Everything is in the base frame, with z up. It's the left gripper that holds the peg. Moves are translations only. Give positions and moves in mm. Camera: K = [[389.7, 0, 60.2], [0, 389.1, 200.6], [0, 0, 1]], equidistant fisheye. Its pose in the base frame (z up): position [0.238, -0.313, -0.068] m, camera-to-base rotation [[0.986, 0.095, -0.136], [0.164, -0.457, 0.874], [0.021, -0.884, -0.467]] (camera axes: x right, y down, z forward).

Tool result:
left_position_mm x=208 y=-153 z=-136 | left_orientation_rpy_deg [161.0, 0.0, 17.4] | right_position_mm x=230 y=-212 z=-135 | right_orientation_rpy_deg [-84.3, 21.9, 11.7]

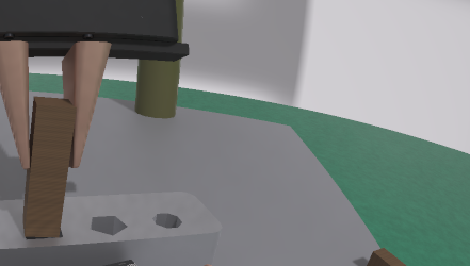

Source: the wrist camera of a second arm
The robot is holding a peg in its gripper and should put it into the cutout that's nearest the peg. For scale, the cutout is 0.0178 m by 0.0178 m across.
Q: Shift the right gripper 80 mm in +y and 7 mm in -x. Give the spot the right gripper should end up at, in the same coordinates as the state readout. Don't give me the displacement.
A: x=223 y=-132 z=-135

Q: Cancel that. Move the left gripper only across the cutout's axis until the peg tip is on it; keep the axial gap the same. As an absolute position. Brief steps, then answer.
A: Now at x=208 y=-153 z=-136
Move by x=1 y=1 z=0
x: 208 + 1 = 209
y: -153 + 1 = -152
z: -136 + 0 = -136
Answer: x=209 y=-152 z=-136
